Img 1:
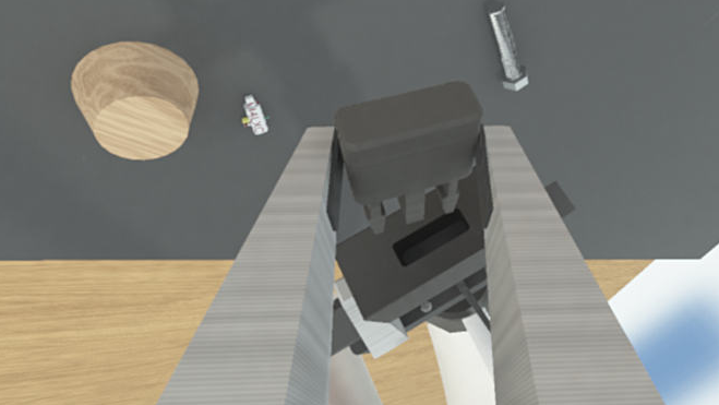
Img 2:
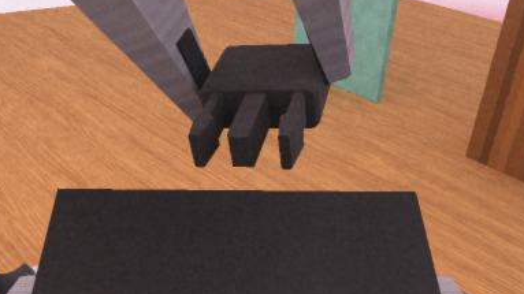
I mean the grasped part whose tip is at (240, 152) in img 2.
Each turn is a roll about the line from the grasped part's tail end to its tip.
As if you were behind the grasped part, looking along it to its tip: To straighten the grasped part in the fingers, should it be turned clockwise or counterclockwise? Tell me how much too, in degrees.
17 degrees clockwise
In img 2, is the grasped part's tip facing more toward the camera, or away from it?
toward
